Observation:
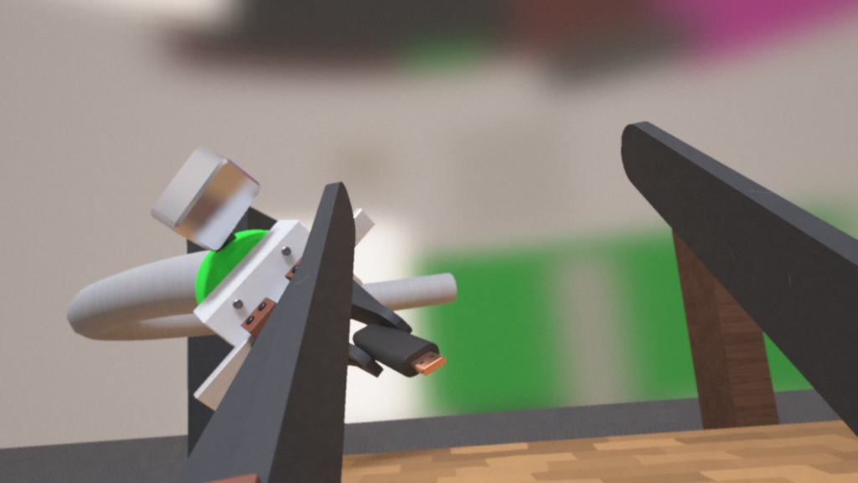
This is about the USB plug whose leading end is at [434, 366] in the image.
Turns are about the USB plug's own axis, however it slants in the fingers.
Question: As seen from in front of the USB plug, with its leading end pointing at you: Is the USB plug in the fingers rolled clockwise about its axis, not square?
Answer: yes
